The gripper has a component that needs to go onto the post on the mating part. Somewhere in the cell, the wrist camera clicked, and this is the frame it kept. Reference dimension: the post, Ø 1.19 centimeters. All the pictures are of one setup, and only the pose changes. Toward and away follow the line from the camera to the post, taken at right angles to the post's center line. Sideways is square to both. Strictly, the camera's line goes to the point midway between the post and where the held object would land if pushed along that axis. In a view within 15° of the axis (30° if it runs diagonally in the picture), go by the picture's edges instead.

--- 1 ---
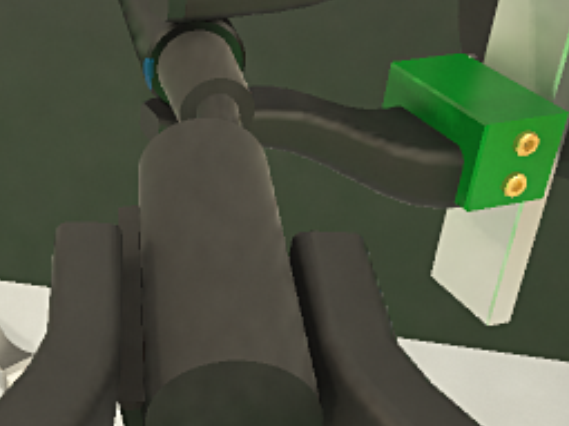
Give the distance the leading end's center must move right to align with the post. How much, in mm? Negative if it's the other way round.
4.8

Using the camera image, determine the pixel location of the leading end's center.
x=202, y=171

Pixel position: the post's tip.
x=233, y=149

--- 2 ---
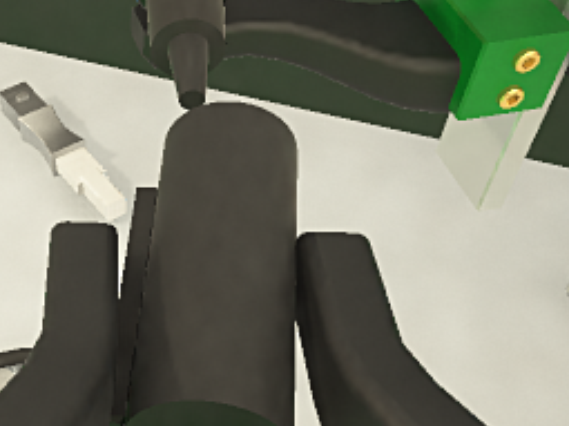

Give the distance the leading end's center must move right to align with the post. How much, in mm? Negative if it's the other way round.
-4.2

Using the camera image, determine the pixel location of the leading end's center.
x=230, y=149

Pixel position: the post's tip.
x=192, y=100

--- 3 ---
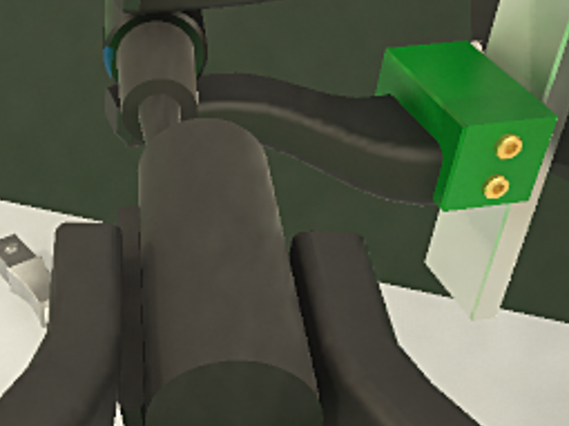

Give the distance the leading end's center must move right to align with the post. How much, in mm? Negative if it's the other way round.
-4.9

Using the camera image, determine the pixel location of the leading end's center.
x=202, y=171

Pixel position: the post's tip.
x=162, y=155

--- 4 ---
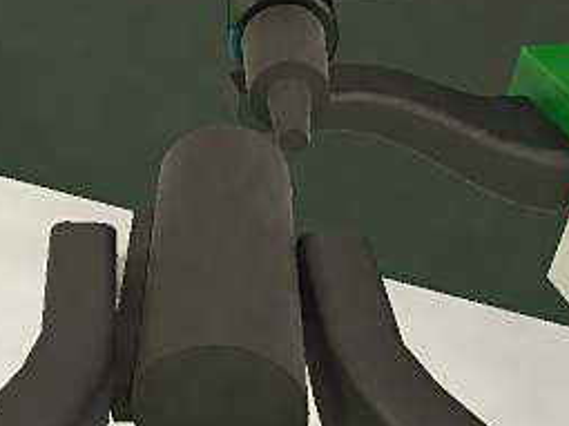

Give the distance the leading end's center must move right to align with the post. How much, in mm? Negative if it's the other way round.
8.9

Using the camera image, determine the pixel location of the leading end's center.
x=223, y=179

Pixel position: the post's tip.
x=293, y=140

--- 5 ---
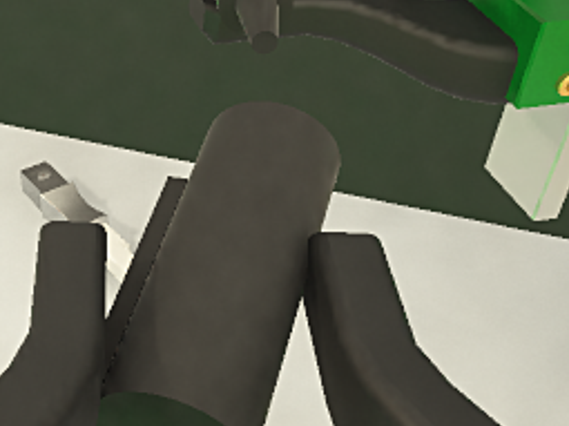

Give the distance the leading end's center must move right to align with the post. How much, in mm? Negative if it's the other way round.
1.8

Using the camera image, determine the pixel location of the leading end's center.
x=273, y=149

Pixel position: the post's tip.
x=264, y=42

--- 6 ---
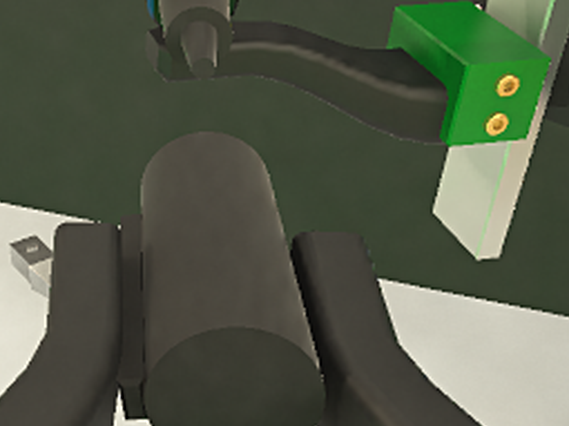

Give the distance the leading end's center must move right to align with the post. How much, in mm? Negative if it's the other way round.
2.2

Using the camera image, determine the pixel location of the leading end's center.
x=204, y=188

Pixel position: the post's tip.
x=203, y=68

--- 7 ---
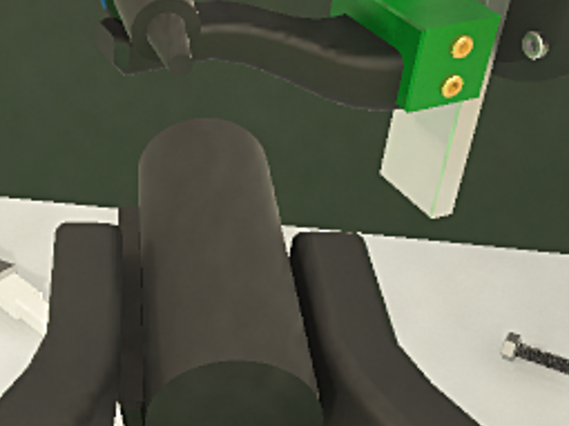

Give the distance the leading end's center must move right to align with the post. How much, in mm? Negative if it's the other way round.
2.7

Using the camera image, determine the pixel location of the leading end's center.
x=202, y=171

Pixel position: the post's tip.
x=180, y=65

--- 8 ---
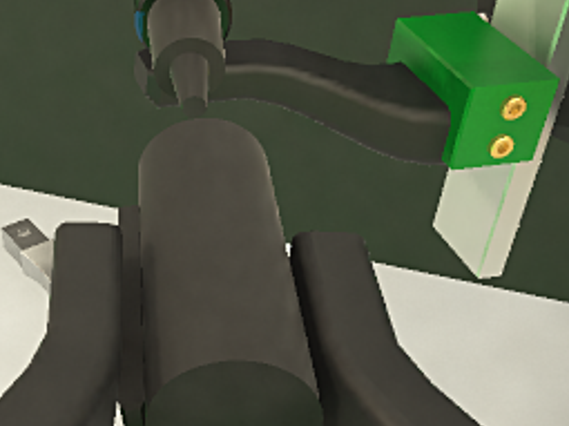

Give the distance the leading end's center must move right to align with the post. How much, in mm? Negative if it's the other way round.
0.0

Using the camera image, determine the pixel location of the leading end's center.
x=202, y=171

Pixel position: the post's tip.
x=194, y=107
